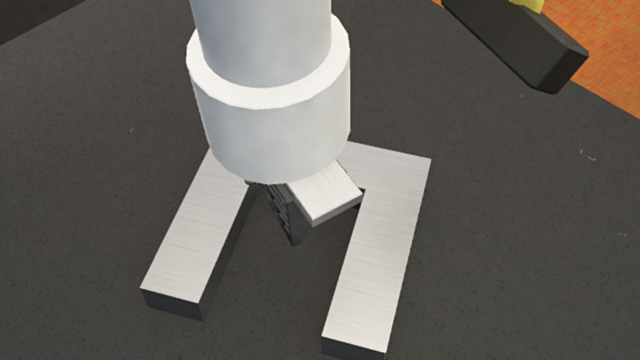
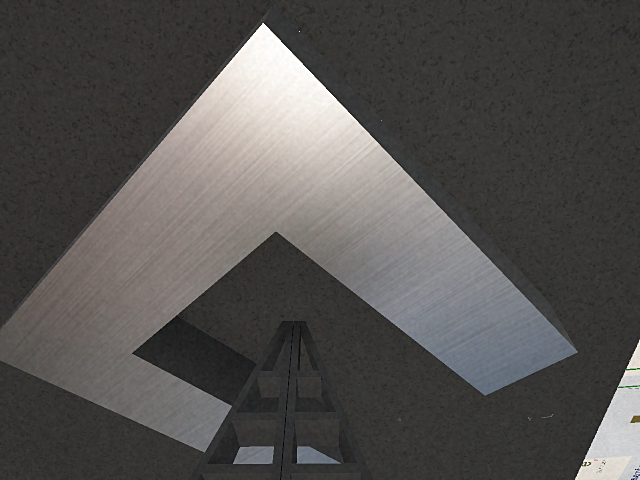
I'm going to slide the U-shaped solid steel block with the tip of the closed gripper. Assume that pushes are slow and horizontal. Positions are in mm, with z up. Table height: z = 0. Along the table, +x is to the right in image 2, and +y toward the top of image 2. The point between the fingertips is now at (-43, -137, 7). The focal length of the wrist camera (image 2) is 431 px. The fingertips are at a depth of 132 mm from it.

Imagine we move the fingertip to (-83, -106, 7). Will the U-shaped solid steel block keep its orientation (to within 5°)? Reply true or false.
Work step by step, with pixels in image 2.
The push goes from (294, 325) to (140, 245).
In image 2, it goes mostly left.
The center of mass is at (259, 309). Projected to the push's height, it's at (260, 302).
The push's line passes through the center of mass.
Pushing left, through the center of mass, slides it with almost no turn.
Answer: true
